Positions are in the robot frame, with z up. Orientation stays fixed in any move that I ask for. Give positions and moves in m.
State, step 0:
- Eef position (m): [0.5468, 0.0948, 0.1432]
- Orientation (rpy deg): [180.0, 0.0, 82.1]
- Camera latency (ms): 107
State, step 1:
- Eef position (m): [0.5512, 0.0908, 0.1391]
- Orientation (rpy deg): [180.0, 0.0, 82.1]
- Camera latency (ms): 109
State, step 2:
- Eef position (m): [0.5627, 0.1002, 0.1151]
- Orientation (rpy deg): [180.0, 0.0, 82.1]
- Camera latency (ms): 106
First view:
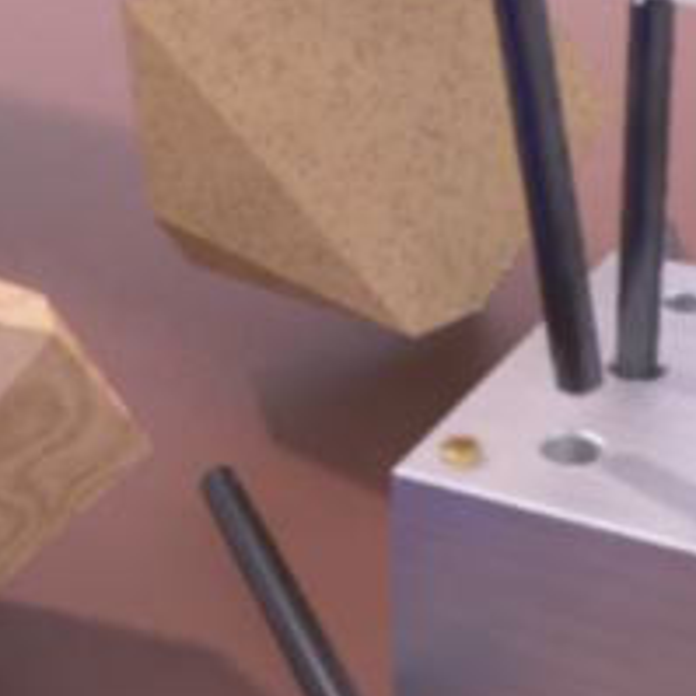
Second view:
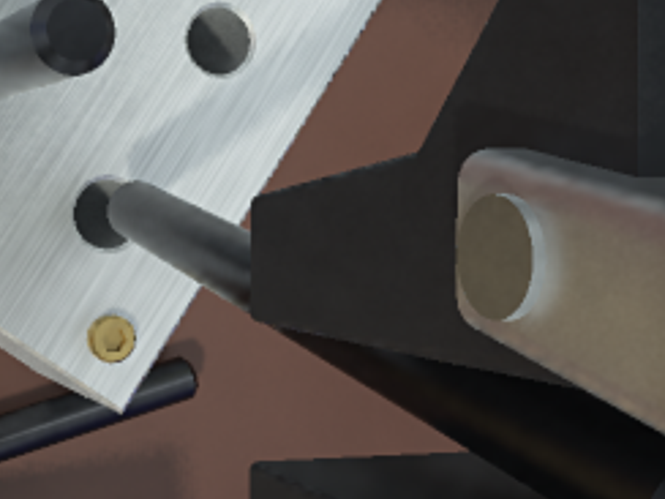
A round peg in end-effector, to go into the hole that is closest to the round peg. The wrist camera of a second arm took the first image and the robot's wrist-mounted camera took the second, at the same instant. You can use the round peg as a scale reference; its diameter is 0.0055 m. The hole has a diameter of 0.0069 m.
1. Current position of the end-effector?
[0.5627, 0.1002, 0.1151]
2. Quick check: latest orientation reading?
[180.0, 0.0, 82.1]
